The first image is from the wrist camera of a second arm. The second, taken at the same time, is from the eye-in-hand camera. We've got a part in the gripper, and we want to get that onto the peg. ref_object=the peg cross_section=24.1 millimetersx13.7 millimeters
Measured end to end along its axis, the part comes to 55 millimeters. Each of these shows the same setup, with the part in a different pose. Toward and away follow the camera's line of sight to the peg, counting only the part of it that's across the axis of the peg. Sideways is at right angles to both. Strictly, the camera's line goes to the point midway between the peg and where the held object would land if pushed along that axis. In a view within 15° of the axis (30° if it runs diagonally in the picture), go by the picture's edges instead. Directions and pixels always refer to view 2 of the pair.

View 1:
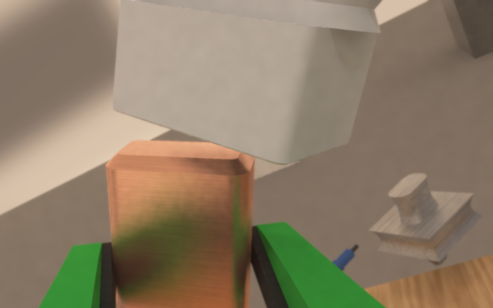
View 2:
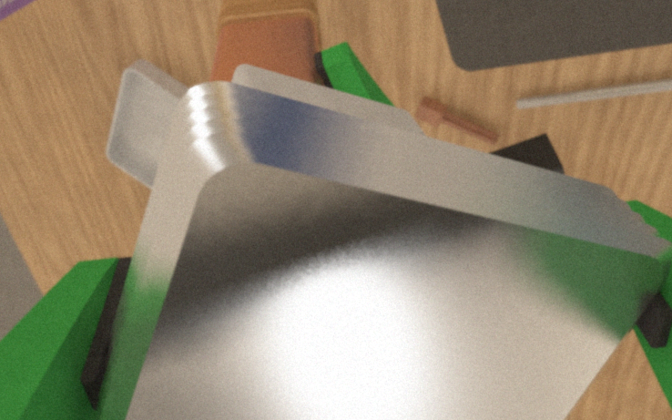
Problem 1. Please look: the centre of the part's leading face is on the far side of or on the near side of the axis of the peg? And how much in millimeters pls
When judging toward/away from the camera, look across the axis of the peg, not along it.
Near side, 2 mm
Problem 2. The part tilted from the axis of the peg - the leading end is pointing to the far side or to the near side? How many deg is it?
Far side, 2°
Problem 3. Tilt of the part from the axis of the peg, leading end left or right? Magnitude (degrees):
Left, 8°

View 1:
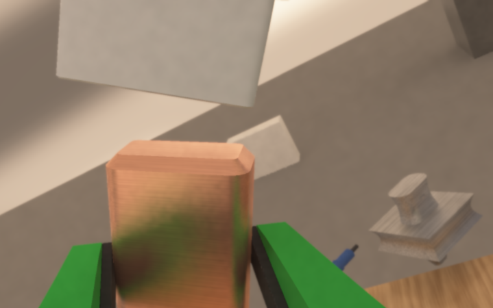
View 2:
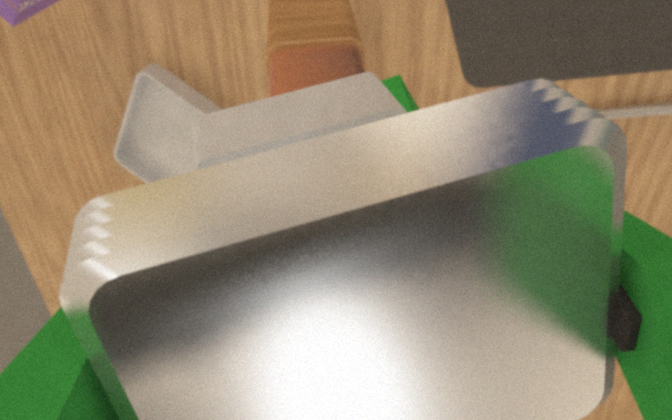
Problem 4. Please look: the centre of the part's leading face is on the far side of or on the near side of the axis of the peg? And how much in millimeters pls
Near side, 10 mm
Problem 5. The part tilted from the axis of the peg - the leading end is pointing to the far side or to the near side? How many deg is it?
Far side, 3°
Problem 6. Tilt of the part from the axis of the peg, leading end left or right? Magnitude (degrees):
Left, 9°

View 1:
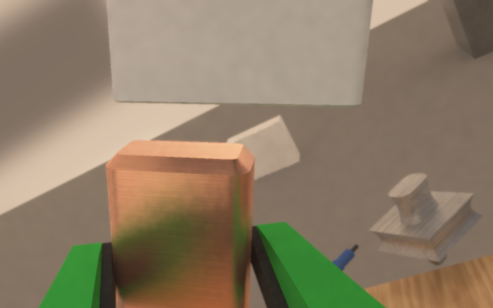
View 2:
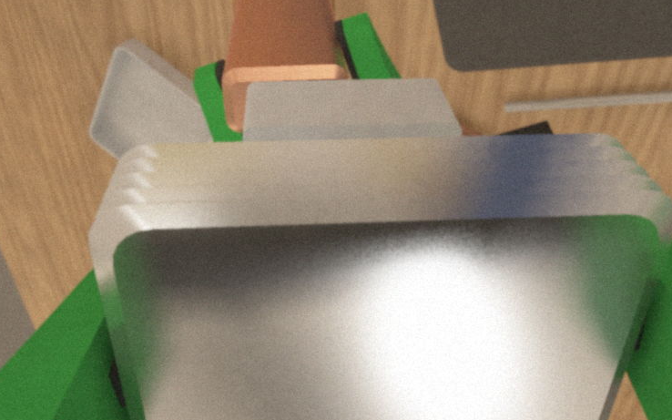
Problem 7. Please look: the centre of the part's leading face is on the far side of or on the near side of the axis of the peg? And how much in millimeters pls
Far side, 3 mm
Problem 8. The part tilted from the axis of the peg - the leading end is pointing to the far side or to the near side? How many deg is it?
0°
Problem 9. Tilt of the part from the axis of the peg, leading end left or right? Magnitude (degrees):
0°

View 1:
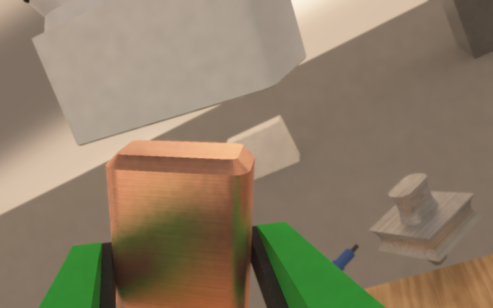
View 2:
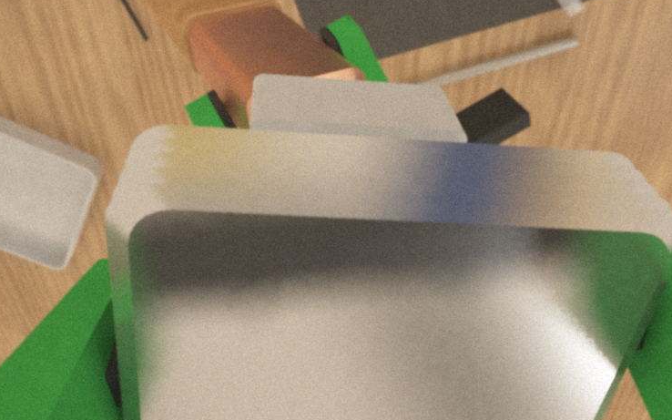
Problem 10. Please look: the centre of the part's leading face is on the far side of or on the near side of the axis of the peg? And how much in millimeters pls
Far side, 3 mm
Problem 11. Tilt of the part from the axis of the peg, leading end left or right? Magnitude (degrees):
Right, 16°

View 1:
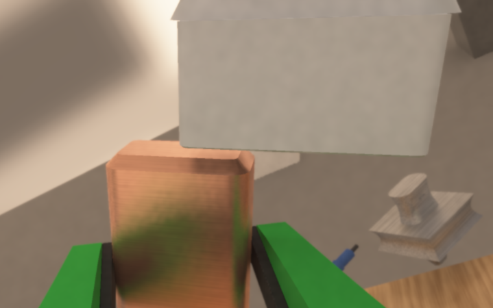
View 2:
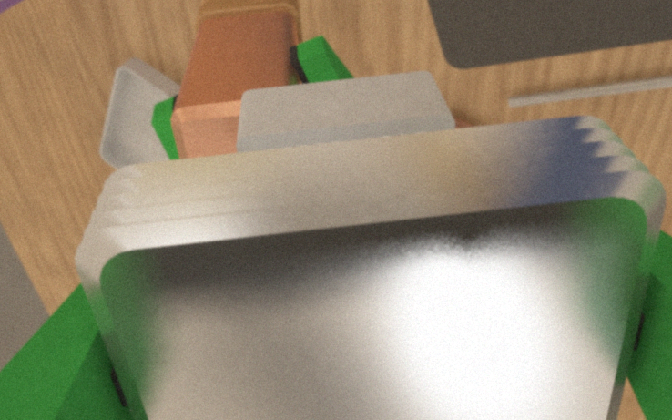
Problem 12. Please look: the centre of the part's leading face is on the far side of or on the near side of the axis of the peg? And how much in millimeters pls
Near side, 2 mm
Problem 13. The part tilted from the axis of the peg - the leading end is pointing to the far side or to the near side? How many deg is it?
0°
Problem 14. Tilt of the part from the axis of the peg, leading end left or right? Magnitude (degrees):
0°

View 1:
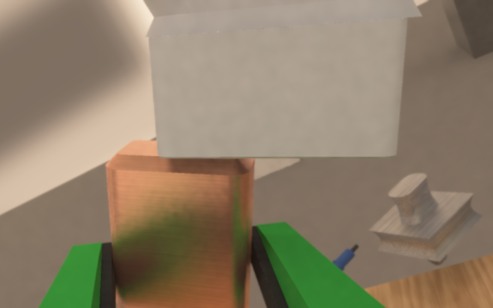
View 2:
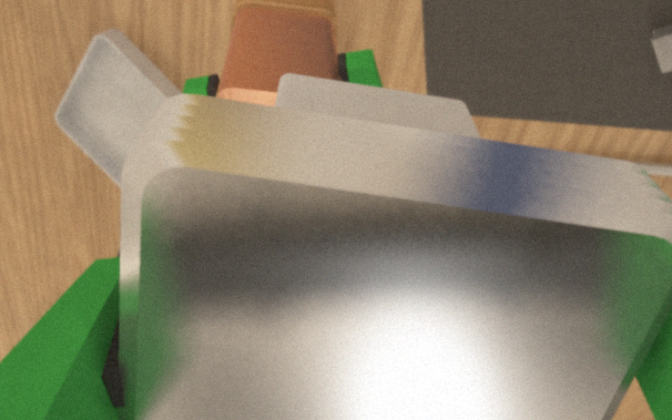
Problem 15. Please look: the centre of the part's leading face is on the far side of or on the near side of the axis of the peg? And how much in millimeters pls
Far side, 3 mm
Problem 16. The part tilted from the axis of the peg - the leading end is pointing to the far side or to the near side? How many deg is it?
Far side, 2°
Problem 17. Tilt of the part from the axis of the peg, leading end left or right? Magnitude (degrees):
Right, 3°
